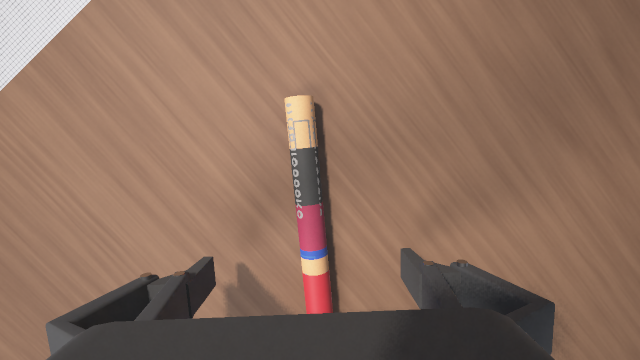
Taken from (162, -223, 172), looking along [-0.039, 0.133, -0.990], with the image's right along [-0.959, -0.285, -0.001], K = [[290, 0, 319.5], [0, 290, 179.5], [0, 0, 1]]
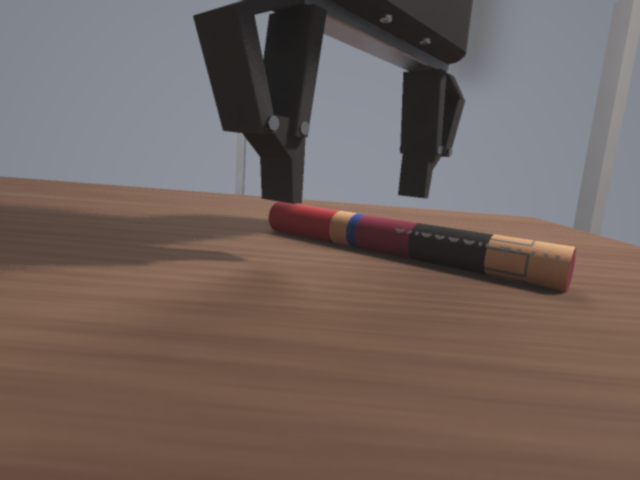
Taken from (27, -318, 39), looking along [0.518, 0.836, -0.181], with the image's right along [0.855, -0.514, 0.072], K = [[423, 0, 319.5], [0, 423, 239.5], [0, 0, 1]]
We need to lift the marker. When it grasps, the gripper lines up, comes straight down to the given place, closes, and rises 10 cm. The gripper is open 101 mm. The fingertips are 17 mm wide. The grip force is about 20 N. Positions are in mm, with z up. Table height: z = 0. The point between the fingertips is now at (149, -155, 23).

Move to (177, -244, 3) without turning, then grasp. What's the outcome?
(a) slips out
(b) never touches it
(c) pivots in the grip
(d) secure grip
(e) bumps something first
d

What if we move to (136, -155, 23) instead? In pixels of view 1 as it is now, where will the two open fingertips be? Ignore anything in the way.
(237, 277) and (422, 269)

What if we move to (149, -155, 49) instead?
(194, 296) and (416, 287)

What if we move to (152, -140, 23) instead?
(202, 294) and (385, 286)
